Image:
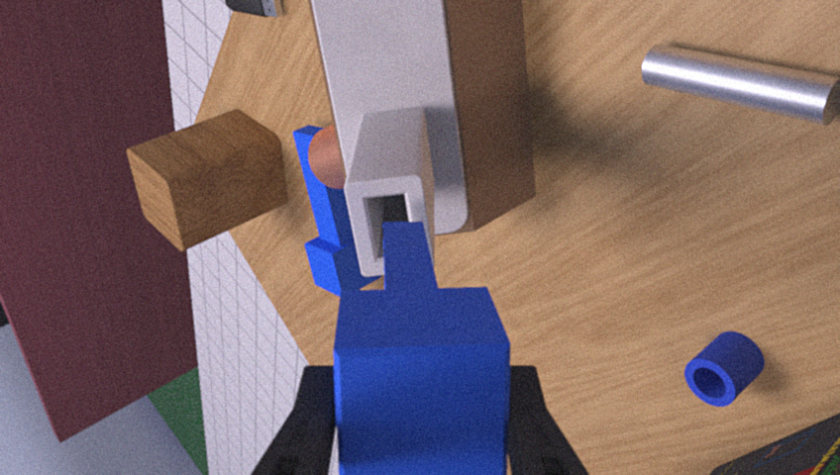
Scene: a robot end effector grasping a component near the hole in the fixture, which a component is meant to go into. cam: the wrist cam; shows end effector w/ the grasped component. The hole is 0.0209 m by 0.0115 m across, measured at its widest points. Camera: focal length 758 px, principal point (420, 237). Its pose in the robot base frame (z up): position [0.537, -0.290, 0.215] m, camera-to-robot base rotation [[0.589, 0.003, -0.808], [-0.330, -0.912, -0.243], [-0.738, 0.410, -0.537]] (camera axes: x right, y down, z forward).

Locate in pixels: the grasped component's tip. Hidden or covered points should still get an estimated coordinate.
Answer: (403, 255)

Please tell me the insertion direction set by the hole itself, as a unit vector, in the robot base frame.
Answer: [-0.70, 0.22, -0.68]

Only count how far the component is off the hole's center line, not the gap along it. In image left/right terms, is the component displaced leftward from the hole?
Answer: No

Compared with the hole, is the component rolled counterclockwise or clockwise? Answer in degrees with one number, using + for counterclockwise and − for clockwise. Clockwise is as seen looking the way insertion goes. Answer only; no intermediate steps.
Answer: -7.7

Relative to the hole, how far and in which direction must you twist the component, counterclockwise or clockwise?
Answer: Twist it 7.7° counterclockwise.

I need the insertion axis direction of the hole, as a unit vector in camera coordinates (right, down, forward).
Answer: [0.01, -0.48, 0.88]

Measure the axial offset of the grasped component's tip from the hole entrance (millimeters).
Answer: 12.7 mm

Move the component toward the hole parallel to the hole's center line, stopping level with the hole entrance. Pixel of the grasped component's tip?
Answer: (404, 234)

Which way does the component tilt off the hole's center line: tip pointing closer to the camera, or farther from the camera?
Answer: farther

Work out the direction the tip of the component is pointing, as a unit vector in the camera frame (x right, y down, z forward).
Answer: [-0.06, -0.28, 0.96]

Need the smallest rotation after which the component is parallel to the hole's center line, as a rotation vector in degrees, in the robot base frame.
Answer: [6, -8, -9]

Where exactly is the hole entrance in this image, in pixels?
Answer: (390, 228)

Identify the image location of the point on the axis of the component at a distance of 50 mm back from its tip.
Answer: (411, 322)

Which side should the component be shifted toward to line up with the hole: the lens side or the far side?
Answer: the lens side

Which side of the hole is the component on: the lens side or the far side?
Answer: the far side

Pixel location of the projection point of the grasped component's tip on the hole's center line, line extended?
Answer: (388, 249)

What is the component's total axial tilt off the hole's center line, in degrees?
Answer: 13.4°
